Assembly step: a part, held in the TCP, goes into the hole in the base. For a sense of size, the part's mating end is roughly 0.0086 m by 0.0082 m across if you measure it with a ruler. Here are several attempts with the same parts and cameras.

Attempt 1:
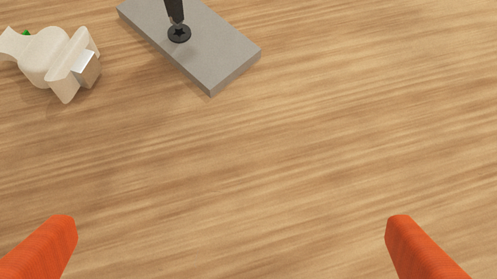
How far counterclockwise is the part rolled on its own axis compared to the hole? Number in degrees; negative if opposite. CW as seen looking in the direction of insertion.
0.0
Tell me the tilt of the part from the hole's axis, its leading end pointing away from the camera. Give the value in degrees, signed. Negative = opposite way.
0.0
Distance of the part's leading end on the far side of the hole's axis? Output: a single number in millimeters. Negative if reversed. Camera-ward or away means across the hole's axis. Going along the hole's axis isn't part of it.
0.0
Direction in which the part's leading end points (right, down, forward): [-0.02, 0.44, 0.90]
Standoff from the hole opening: 8.4 mm

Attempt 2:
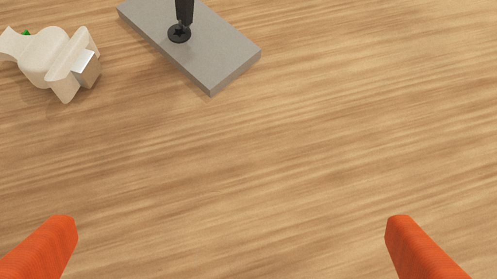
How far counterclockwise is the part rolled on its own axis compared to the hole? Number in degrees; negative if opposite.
2.6
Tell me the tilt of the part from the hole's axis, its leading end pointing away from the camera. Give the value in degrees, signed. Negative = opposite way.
-1.7
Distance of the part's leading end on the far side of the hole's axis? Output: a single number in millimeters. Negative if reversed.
2.6
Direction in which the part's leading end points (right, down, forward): [-0.14, 0.48, 0.87]
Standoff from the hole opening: 1.7 mm

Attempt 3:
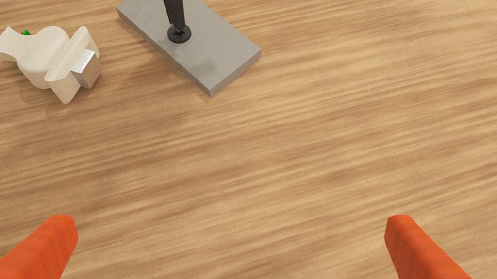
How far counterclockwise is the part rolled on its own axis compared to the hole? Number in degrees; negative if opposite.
0.0
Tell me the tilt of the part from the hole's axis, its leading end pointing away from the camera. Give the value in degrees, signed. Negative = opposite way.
0.0
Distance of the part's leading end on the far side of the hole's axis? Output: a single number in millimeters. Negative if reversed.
0.0
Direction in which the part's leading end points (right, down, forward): [-0.02, 0.44, 0.90]
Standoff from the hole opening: 2.2 mm

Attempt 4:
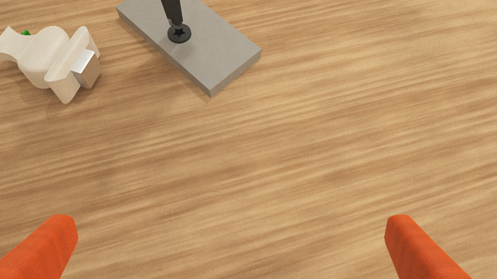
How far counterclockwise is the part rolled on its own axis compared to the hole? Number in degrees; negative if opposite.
0.0
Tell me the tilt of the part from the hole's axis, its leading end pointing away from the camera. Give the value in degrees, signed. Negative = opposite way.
2.9
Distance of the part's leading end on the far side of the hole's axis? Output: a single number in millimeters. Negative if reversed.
1.5
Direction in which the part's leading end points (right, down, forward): [0.00, 0.38, 0.92]
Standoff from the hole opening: 5.5 mm

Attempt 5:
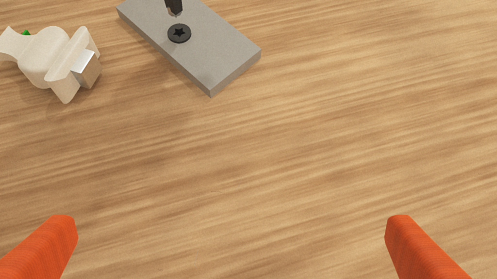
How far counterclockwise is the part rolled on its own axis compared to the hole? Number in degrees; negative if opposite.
0.0
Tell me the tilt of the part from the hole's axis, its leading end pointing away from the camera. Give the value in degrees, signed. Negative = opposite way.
0.0
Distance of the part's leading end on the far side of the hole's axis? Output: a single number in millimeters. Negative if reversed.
-0.1
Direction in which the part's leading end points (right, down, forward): [-0.02, 0.44, 0.90]
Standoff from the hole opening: 16.3 mm

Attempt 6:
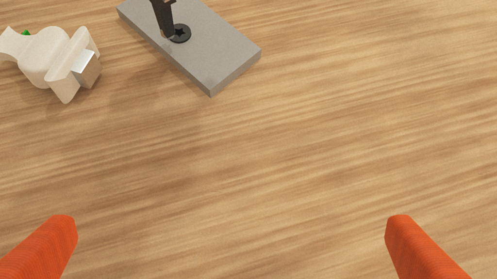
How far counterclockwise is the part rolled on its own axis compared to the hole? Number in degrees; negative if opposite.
-8.8
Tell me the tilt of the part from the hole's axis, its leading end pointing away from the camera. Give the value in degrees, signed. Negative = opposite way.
0.0
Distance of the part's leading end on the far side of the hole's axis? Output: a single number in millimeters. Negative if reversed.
-7.1
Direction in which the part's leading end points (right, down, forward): [-0.02, 0.44, 0.90]
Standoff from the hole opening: 4.9 mm

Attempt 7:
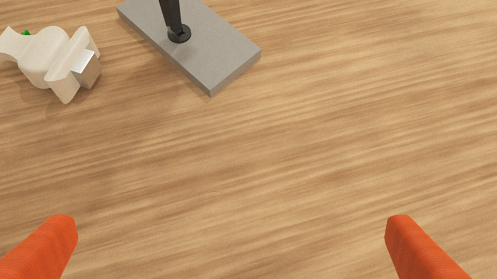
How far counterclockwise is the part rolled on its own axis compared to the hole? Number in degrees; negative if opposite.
0.9
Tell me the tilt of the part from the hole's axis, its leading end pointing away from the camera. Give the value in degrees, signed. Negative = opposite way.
0.2
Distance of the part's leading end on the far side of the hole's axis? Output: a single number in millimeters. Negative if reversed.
-1.9
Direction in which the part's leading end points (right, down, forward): [-0.03, 0.44, 0.90]
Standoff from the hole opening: 2.5 mm

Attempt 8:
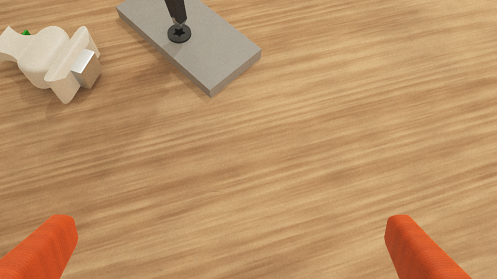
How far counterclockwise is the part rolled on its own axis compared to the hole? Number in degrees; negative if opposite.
2.4
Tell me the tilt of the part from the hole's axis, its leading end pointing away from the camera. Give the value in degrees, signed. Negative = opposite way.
2.9
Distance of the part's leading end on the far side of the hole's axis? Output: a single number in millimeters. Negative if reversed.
-2.4
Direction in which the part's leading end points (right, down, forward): [0.02, 0.38, 0.93]
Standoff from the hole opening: 10.8 mm
